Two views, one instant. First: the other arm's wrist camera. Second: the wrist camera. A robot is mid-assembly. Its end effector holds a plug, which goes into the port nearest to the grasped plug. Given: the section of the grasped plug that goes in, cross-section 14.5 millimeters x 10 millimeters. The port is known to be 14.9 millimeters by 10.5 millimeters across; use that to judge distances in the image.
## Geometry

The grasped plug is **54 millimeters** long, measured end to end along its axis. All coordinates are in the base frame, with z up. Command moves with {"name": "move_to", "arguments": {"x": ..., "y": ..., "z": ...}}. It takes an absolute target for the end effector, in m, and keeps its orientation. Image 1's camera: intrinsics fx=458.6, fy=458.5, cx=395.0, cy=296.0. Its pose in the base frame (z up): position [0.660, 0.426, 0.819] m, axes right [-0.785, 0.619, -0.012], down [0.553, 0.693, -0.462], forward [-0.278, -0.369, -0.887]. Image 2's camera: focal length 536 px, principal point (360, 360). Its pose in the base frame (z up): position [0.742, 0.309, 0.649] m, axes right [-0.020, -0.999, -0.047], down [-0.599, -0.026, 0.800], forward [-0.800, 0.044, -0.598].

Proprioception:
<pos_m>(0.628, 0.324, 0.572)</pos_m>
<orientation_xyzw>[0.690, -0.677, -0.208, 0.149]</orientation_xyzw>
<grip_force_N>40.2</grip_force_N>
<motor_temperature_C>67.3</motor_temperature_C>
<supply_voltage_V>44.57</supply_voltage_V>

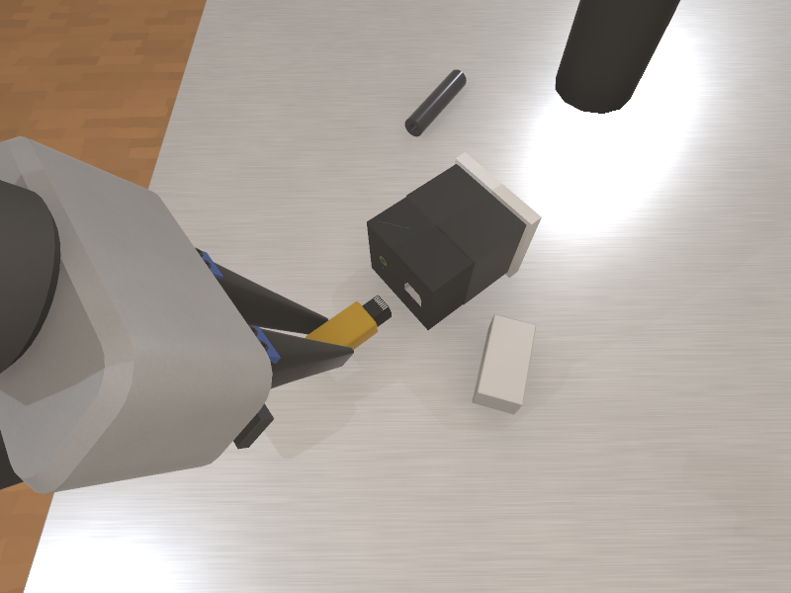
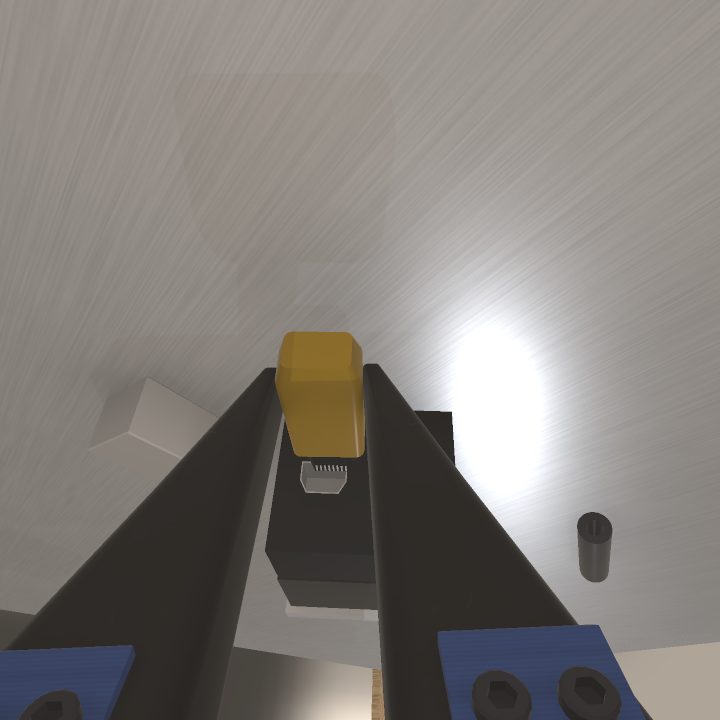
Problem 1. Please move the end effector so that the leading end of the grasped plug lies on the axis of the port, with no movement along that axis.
{"name": "move_to", "arguments": {"x": 0.628, "y": 0.328, "z": 0.571}}
